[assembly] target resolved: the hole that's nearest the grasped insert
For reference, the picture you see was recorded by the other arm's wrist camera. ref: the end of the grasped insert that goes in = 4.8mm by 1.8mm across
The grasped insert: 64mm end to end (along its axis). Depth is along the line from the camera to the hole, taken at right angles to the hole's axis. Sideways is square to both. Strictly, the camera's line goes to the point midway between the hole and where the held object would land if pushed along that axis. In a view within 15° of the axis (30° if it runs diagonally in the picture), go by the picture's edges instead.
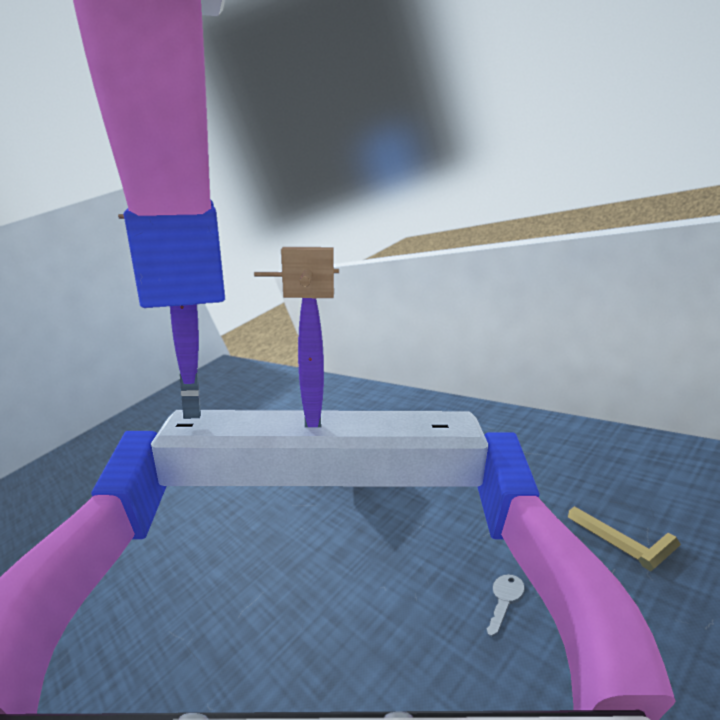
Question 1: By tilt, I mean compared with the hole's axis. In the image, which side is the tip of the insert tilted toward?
Left

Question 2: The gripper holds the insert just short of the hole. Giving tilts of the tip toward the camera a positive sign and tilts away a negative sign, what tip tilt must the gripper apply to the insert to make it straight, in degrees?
-5°

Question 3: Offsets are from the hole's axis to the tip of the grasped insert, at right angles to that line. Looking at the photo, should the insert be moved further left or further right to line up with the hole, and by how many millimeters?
Further left, 2.4 mm

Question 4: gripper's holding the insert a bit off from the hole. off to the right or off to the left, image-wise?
to the right

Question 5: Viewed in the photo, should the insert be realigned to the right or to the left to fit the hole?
Left
